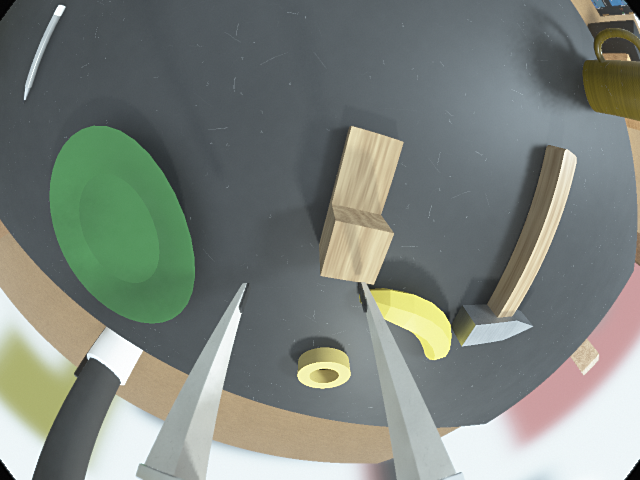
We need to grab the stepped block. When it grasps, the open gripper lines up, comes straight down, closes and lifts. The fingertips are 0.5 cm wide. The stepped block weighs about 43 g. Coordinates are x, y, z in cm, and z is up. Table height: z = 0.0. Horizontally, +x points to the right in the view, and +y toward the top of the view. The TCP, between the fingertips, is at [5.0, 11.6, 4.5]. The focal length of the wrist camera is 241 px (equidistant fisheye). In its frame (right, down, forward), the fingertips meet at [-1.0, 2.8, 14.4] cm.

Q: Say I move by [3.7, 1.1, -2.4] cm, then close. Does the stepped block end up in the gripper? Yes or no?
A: Yes
